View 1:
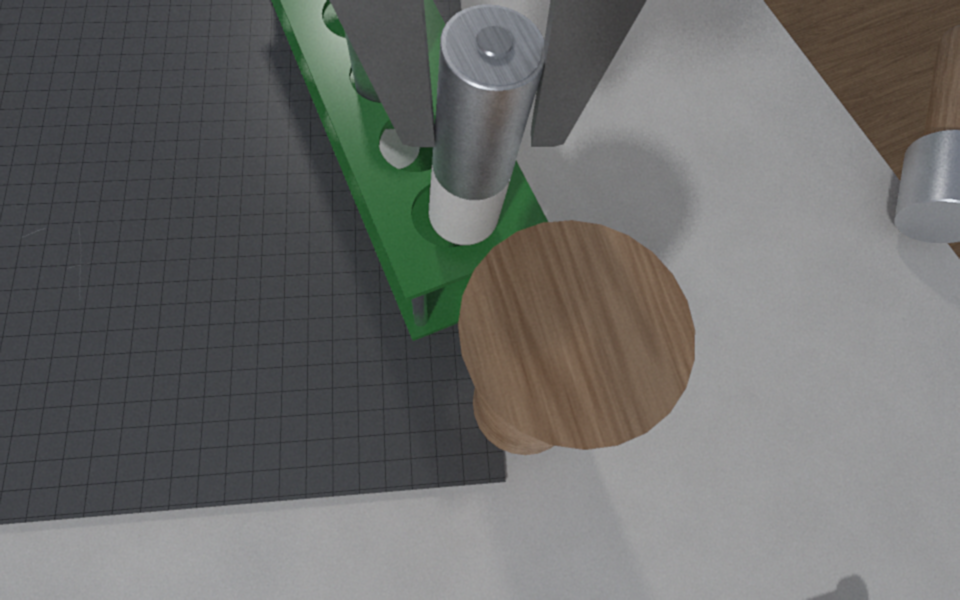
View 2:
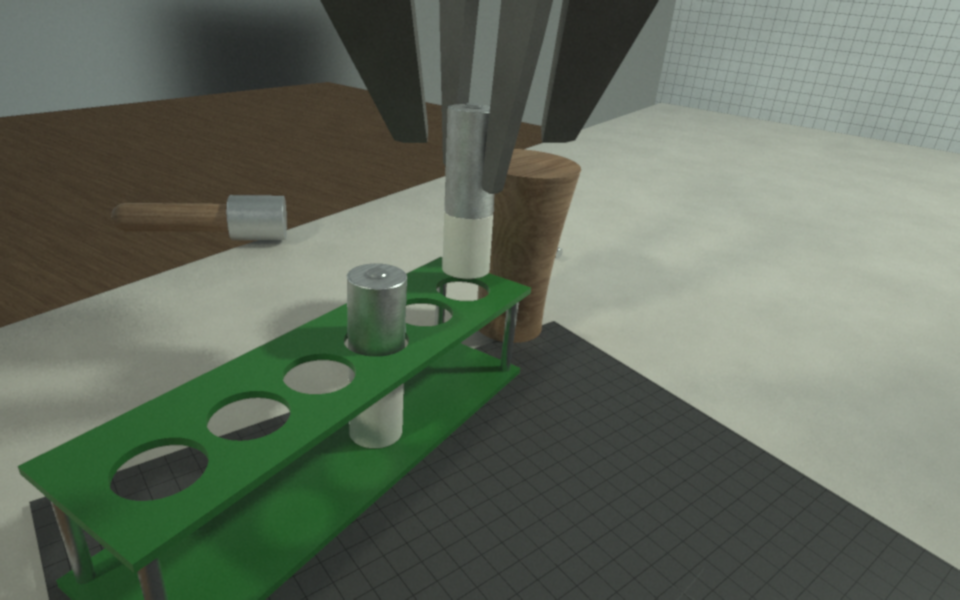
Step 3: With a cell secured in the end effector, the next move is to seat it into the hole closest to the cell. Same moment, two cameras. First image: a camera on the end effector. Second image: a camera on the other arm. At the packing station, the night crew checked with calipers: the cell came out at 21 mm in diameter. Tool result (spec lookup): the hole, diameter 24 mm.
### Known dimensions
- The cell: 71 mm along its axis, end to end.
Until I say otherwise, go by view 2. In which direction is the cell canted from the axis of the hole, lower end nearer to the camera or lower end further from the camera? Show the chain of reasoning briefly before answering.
If it were straight, the cell would be seen about 65° from end-on
It's seen about 68° from end-on
Its top leans 68 - 65 = 3° further from the camera, so its lower end points nearer to the camera
Answer: Nearer
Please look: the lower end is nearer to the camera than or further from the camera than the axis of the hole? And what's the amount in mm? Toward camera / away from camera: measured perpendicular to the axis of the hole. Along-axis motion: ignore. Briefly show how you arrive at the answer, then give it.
View 2: lower end at [465, 269], hole at [463, 288]
View 1: lower end at [463, 213], hole at [449, 212]
Let g be the gap along the axis, d the offset away from view 2's camera, and s the offset to the right in view 2
s ≈ 0.5 mm
In view 2 it looks 8.2 mm out along the axis: 0.9 g + 0.44 d = 8.2
In view 1 it looks 4.4 mm across the axis (right is positive): 0.83 d - 0.55 s = 4.4
Solving: g = 6.4 mm, d = 5.6 mm
Answer: Further, 5.6 mm
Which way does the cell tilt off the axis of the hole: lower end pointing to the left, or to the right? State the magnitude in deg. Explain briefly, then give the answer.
Lower end at [465, 269]
50 mm back along its center line: [471, 157]
If it were straight, that would be at [474, 159]
The difference has a component of 3.2 px to the left
At about 2.43 px/mm, that's 3.2 / 2.43 = 1.3 mm
Its top leans asin(1.3 / 50) = 1° that way, so its lower end points to the right
Answer: Right, 1 deg
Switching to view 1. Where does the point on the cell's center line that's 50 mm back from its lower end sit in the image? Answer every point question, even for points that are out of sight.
[482, 109]
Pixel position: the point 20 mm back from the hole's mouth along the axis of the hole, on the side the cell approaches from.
[450, 179]
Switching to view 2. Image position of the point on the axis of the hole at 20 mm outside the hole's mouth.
[466, 246]
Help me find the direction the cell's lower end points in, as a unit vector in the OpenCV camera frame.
[-0.06, 0.91, 0.42]
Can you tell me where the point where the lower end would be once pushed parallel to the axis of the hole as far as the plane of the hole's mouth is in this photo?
[464, 282]
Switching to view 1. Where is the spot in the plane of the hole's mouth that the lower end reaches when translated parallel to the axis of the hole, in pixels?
[463, 223]
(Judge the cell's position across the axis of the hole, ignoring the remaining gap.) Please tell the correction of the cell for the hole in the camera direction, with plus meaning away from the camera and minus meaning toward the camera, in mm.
+3.5 mm
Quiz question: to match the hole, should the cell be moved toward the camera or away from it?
Away from it
